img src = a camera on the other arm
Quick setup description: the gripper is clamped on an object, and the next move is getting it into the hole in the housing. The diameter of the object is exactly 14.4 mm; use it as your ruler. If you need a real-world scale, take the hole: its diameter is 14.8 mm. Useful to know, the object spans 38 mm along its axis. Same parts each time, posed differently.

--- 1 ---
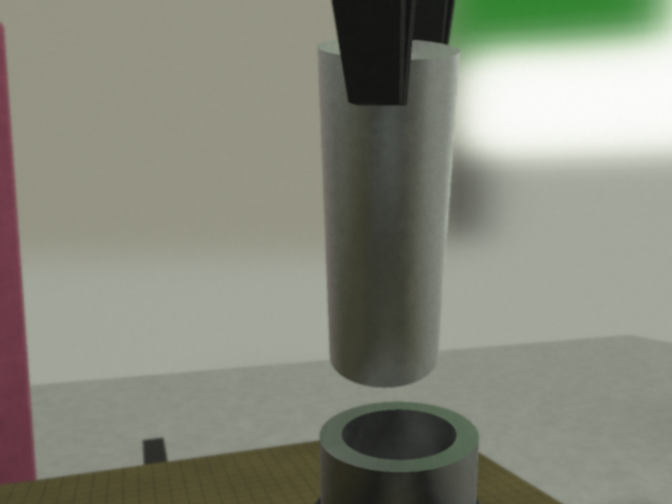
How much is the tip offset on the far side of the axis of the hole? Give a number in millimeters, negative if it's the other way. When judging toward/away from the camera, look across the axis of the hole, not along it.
+4.8
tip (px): (384, 354)

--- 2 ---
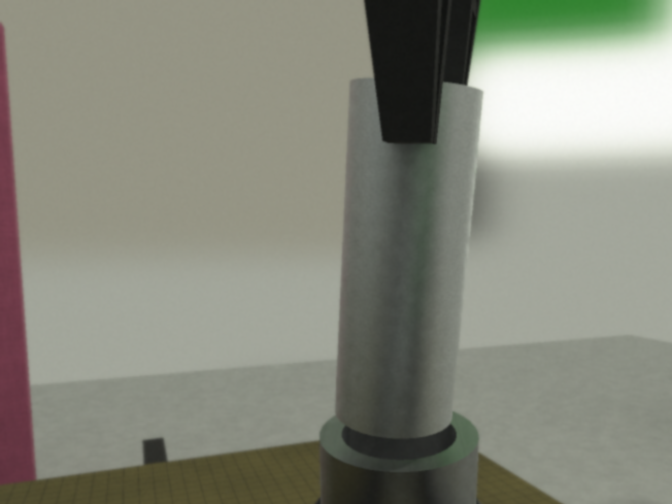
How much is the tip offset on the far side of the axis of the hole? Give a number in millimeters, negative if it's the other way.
-2.8
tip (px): (393, 411)

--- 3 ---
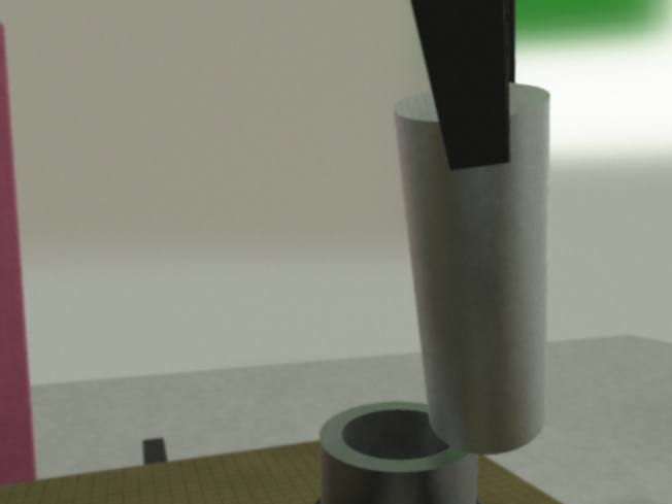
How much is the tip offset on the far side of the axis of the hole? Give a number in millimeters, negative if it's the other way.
-1.5
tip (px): (486, 412)

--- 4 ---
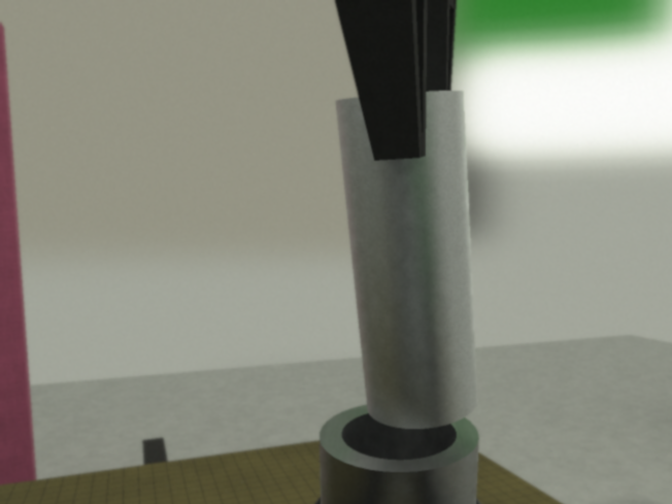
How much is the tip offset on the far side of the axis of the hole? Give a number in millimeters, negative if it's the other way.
+1.8
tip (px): (422, 402)

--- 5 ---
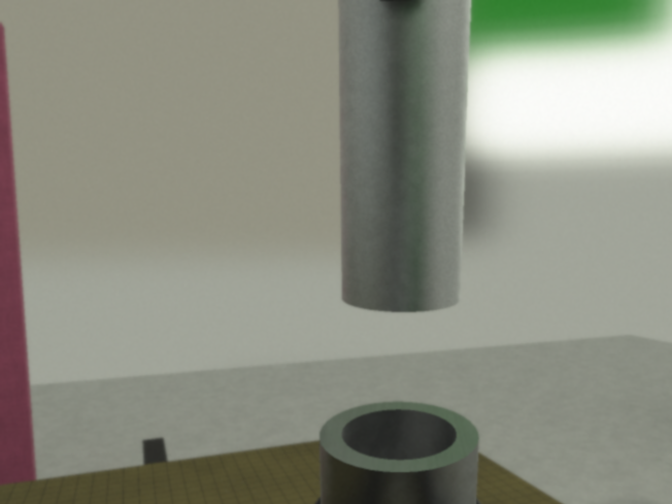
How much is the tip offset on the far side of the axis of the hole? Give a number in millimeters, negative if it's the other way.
0.0
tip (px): (400, 297)

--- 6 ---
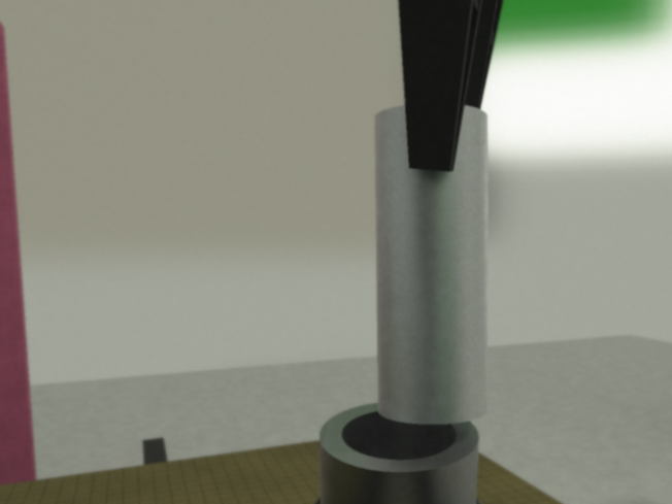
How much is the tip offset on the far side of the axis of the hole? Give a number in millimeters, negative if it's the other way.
+2.5
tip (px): (432, 409)

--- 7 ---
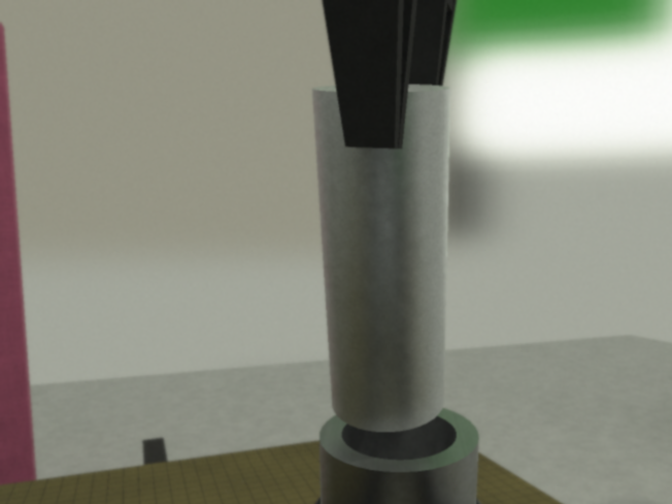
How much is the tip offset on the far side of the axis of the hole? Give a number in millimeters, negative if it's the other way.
+0.8
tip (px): (388, 399)

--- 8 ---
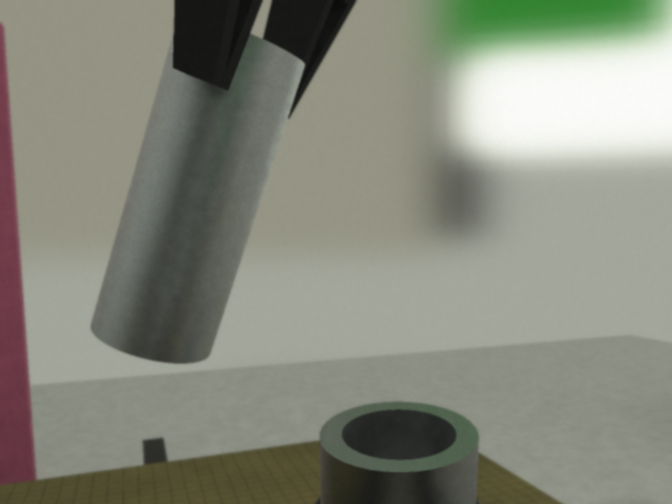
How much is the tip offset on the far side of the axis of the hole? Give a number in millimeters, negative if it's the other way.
+8.1
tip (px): (153, 338)
